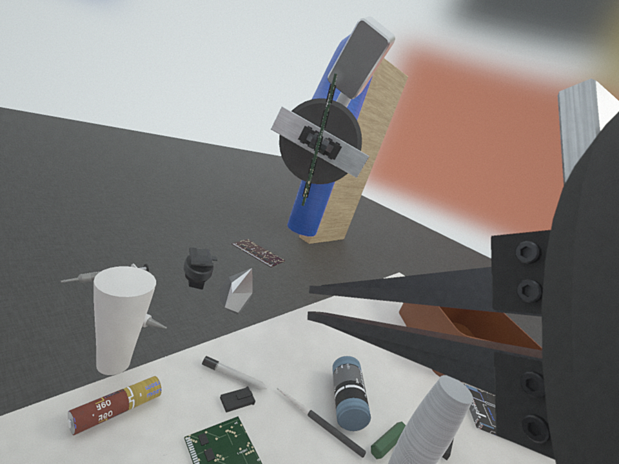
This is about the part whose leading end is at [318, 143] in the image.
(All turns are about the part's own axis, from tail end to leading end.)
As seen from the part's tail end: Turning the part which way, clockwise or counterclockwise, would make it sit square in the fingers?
Counterclockwise
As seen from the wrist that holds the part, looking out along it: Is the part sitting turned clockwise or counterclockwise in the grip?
Clockwise
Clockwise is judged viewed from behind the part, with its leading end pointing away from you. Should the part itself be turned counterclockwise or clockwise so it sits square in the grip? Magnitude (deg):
14° counterclockwise
